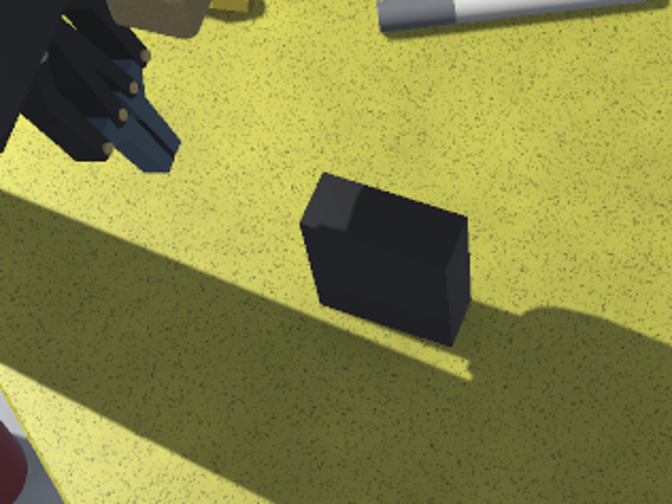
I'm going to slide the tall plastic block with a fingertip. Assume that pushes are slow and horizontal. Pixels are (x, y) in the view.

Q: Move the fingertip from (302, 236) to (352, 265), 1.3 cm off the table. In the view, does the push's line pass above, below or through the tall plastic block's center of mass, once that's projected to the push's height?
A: Through it

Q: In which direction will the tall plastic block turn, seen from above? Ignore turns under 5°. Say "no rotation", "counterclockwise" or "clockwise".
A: no rotation
